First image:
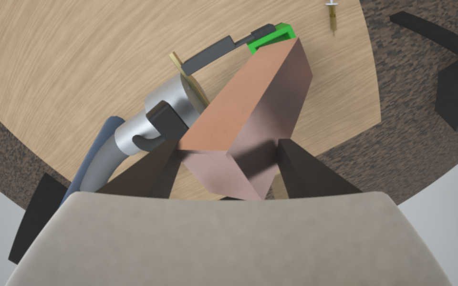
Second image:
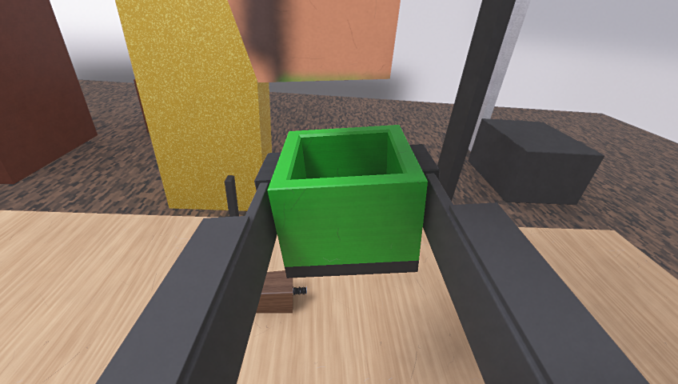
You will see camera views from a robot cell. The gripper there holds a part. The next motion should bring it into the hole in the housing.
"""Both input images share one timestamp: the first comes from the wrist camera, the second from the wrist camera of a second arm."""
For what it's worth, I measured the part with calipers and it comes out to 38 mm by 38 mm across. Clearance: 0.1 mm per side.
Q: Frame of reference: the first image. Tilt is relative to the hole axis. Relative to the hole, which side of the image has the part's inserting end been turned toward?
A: Right

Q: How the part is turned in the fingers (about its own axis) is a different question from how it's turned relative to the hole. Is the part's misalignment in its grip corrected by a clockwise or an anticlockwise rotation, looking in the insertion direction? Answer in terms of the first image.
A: Clockwise

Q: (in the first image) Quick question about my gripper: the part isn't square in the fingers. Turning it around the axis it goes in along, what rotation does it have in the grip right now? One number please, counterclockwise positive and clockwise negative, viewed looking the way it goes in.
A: 32°

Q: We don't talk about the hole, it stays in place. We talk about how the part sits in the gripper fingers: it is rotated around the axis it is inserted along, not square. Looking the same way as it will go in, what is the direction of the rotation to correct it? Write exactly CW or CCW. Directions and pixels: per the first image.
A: CW

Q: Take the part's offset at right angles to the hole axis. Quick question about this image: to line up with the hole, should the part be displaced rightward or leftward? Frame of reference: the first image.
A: It should be displaced rightward.

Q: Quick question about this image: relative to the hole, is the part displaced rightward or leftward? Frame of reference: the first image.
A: It's displaced leftward.

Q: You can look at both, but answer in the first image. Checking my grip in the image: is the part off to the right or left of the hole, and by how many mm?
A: Left, 2 mm

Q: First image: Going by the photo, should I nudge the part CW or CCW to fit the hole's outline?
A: Nudge it 3° CCW.

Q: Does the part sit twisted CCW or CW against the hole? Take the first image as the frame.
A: It sits twisted 3° CW.

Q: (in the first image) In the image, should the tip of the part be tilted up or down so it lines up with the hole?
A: down

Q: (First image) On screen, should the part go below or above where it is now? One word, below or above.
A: below
